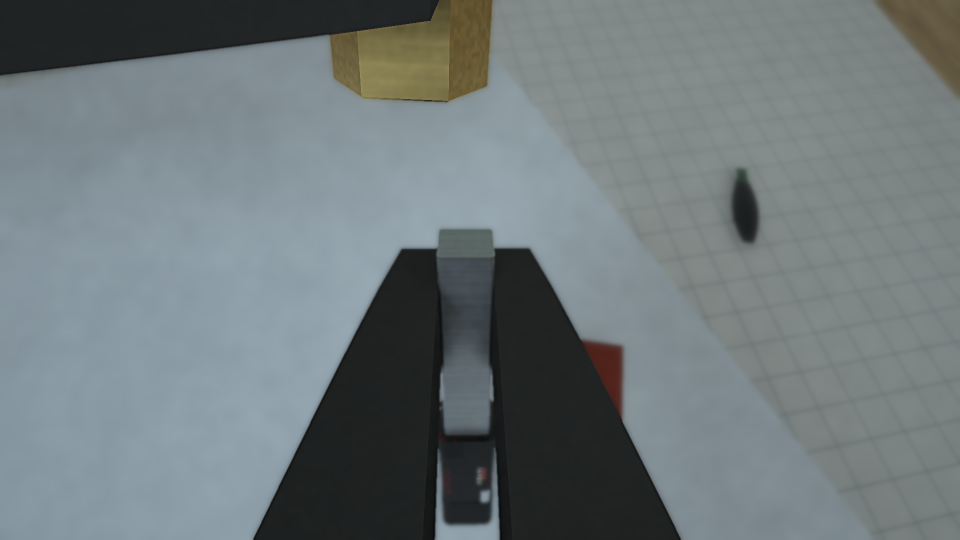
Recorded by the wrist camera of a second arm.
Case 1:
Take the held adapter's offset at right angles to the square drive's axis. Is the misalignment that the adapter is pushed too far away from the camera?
No
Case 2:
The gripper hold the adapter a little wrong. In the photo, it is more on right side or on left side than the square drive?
Left side
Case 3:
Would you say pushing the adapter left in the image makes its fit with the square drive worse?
Yes
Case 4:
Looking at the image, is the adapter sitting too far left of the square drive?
Yes
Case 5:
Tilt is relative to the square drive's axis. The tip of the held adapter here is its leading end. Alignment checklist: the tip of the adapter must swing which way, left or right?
right
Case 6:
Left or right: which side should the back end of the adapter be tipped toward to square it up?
Left
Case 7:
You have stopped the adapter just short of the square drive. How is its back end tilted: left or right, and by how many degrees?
Right, 3°
